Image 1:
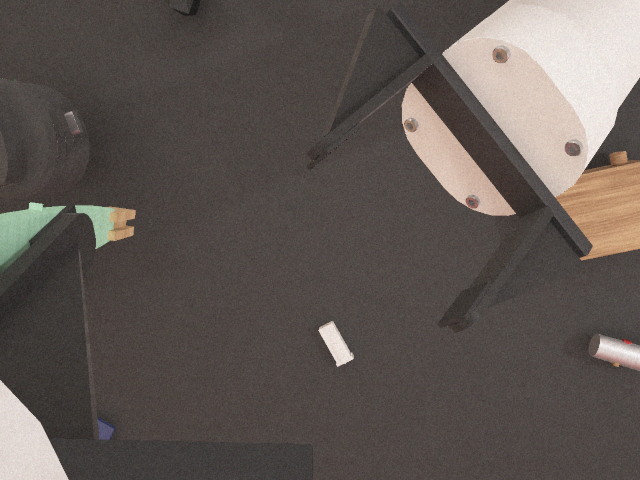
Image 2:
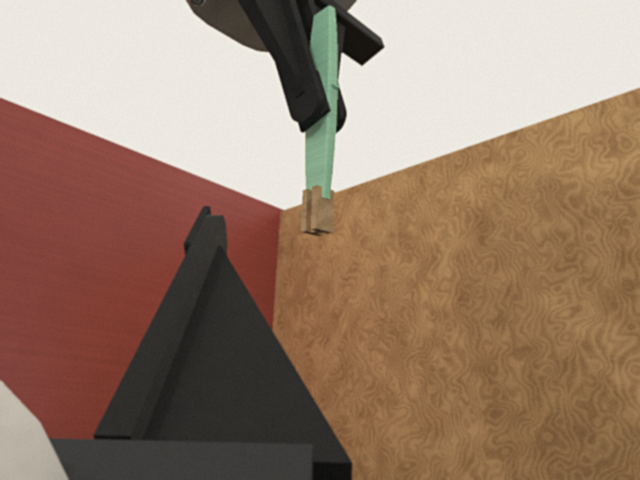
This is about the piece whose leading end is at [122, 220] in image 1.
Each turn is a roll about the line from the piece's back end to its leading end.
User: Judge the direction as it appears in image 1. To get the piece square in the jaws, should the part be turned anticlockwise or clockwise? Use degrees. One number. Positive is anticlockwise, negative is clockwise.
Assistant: 7
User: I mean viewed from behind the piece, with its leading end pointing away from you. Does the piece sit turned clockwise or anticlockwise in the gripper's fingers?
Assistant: clockwise
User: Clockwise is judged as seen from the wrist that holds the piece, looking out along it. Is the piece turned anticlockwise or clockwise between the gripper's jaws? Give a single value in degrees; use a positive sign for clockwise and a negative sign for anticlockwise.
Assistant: 7
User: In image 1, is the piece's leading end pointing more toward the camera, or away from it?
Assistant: away
